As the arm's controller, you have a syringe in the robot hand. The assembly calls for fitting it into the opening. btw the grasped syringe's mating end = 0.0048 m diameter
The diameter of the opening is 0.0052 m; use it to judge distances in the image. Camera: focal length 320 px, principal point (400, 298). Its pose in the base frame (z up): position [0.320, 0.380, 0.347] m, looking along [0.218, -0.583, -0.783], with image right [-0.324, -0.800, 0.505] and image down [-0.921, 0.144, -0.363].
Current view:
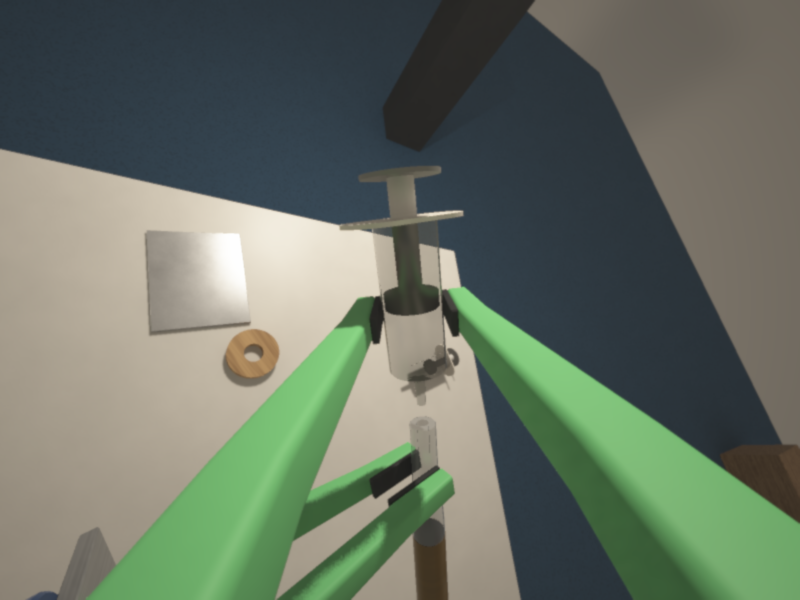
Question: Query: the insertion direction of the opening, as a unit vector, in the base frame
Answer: [-0.89, 0.00, -0.45]

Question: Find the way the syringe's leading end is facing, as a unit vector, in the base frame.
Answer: [-0.85, -0.11, -0.51]

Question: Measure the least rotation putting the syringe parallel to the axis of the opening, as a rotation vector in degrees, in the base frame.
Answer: [3, 5, -6]

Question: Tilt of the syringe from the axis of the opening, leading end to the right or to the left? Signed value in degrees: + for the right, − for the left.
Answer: 1.9

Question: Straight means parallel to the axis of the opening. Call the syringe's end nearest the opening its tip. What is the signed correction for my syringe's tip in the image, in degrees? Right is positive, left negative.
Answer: -1.9°

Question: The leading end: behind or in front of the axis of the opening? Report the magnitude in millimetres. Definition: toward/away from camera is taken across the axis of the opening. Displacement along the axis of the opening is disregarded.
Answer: 3.9 mm in front

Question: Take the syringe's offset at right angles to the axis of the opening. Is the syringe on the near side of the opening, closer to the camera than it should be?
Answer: Yes

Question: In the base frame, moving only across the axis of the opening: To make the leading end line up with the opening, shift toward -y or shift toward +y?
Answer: -y

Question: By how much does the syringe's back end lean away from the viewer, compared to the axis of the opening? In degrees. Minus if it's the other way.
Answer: -7.4
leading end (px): (421, 403)
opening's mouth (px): (422, 422)
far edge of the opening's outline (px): (422, 419)
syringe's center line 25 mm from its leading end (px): (416, 348)
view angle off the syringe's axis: 55.4 deg
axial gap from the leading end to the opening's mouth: 11.2 mm
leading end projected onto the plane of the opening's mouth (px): (422, 427)
